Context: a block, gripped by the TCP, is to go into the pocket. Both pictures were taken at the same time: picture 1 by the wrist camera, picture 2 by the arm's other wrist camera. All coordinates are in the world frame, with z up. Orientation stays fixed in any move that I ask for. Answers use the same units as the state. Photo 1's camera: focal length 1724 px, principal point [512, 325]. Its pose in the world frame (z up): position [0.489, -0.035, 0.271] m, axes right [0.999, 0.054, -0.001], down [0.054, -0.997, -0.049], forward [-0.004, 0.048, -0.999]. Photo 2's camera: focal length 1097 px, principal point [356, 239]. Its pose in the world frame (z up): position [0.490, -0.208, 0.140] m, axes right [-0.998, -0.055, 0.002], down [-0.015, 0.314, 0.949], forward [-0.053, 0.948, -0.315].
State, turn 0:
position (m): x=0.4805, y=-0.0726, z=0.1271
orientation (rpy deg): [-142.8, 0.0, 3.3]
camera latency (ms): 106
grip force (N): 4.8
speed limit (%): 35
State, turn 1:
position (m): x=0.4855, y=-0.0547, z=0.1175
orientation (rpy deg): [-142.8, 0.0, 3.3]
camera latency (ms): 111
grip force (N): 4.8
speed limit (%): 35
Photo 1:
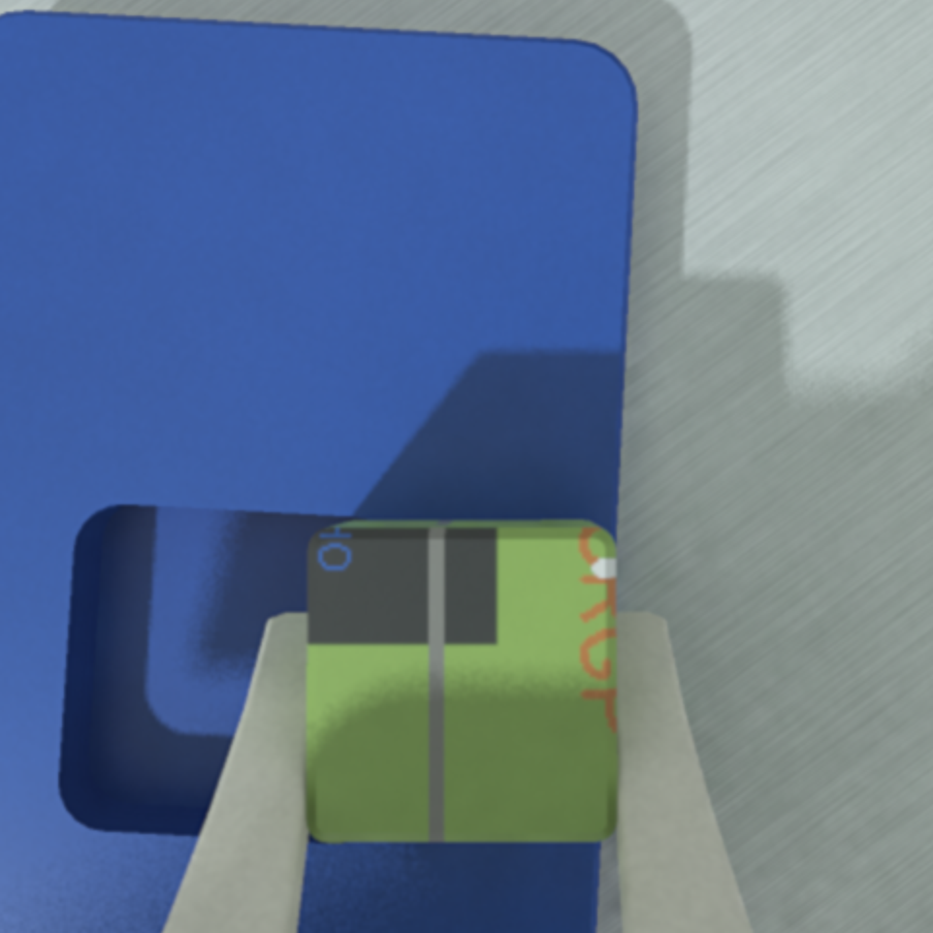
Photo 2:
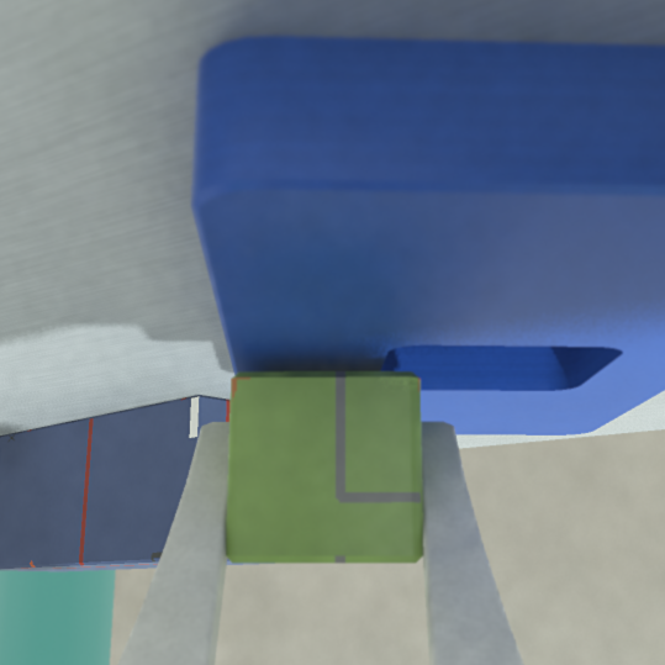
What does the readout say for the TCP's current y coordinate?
-0.0547
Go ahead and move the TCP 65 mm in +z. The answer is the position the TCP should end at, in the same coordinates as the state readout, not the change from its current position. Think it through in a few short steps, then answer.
Now at x=0.4855, y=-0.0547, z=0.1175
Move by x=0.0000, y=0.0000, z=0.0650
x: 0.4855 + 0.0000 = 0.4855
y: -0.0547 + 0.0000 = -0.0547
z: 0.1175 + 0.0650 = 0.1825
Final answer: x=0.4855, y=-0.0547, z=0.1825
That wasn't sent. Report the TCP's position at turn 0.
x=0.4805, y=-0.0726, z=0.1271
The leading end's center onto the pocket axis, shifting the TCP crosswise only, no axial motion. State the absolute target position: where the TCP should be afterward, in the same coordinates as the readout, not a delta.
x=0.4632, y=-0.0579, z=0.1175
